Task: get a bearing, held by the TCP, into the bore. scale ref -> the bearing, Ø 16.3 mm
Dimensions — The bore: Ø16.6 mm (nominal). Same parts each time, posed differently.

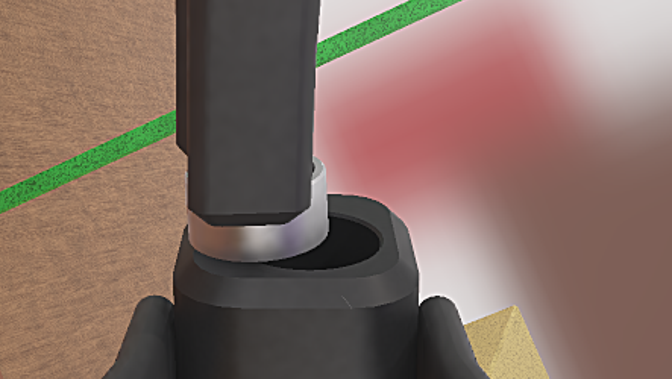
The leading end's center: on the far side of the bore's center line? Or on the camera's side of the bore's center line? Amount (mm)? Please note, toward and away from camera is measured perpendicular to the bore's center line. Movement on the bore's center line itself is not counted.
0.7 mm to the far side
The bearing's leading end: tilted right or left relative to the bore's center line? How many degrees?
3 degrees right
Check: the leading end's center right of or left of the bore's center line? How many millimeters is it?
5.8 mm left
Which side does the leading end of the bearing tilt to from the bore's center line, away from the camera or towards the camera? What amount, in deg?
1 degree away

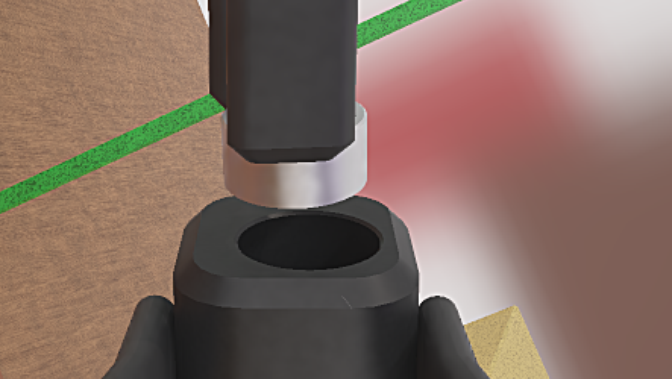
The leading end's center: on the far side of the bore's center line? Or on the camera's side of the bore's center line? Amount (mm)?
1.0 mm to the camera's side
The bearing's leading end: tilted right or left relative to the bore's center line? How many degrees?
1 degree right
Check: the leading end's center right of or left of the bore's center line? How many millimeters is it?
1.6 mm left
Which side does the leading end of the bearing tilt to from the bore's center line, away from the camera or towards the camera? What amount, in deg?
4 degrees away

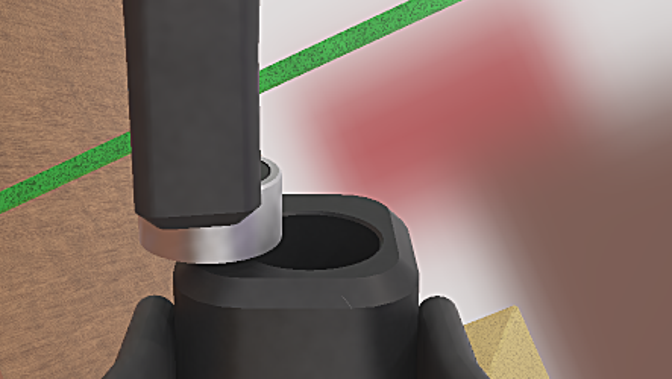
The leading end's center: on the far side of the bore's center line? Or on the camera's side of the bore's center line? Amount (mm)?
1.6 mm to the camera's side
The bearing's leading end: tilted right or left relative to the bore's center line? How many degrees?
0 degrees
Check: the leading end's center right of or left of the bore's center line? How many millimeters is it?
11.3 mm left
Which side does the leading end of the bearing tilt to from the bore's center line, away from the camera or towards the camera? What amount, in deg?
1 degree towards

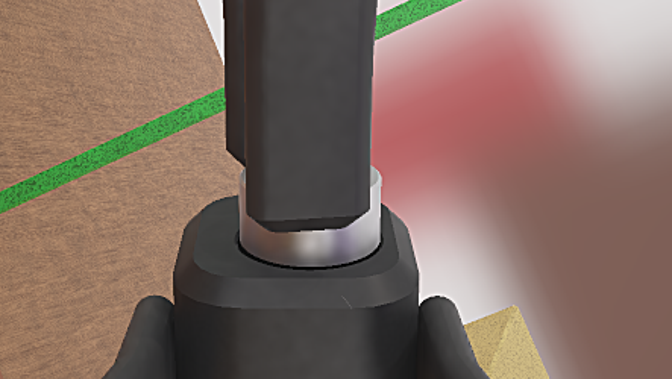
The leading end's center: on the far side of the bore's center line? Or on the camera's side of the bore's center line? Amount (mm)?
0.0 mm
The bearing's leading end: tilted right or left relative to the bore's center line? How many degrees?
0 degrees
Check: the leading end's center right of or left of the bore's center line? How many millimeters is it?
0.1 mm right
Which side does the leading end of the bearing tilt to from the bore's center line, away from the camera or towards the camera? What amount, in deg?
0 degrees

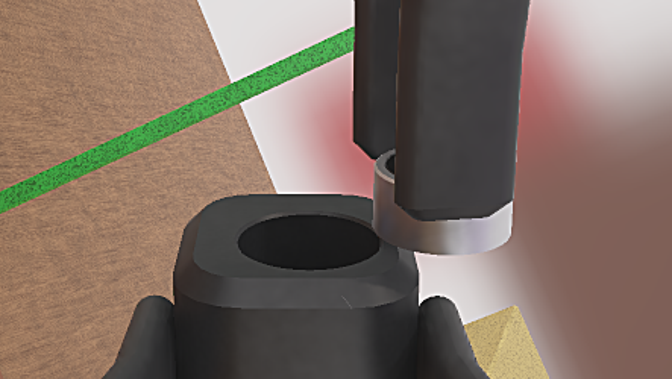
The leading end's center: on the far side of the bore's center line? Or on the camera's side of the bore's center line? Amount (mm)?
4.3 mm to the far side
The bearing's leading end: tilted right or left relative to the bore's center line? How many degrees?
0 degrees
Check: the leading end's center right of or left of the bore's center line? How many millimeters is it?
15.5 mm right
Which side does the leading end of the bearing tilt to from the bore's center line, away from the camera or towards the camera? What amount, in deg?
0 degrees

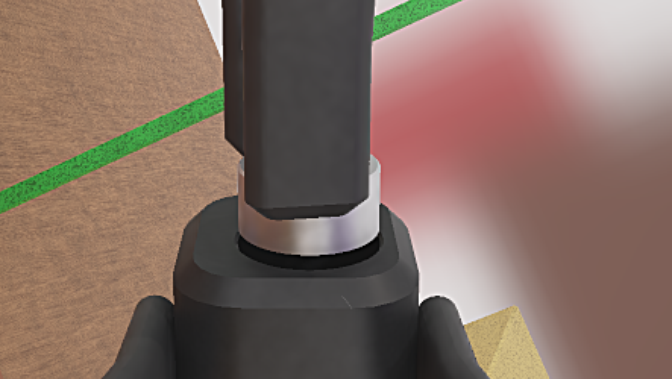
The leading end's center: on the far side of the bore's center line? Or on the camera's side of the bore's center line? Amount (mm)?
0.1 mm to the camera's side
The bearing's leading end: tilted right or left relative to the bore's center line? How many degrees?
0 degrees
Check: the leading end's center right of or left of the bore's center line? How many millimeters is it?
0.0 mm
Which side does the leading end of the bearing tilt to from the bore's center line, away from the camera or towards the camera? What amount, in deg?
0 degrees

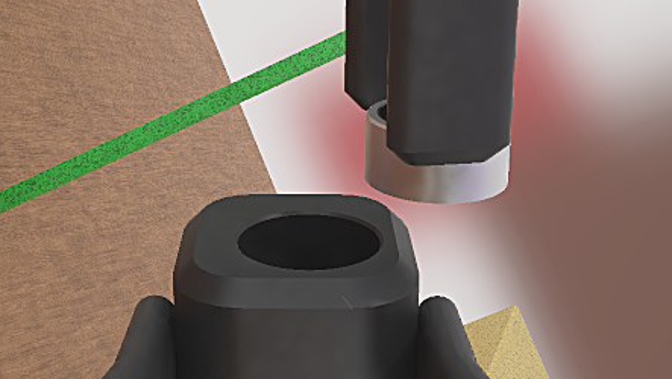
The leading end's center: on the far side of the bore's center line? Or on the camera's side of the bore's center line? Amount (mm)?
1.9 mm to the far side
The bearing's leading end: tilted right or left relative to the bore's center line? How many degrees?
0 degrees
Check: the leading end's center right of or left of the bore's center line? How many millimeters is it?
14.5 mm right
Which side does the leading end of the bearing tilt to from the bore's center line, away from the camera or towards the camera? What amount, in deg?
0 degrees

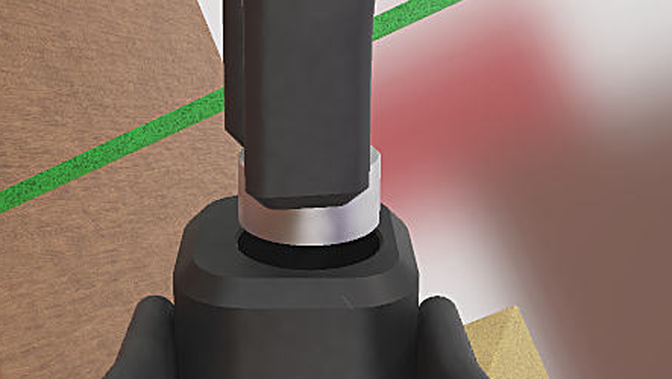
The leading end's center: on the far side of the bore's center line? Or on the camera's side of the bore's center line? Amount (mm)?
0.0 mm
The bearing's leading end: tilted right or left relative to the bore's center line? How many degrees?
0 degrees
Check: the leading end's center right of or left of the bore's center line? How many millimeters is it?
0.0 mm
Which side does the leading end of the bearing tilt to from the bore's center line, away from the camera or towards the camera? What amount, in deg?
0 degrees
